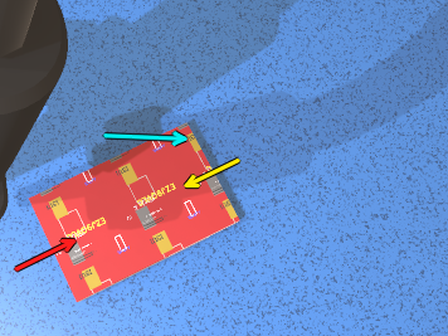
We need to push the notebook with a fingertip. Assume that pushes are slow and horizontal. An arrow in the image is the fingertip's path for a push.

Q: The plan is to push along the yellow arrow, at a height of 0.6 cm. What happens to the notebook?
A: It slides along with almost no turn.
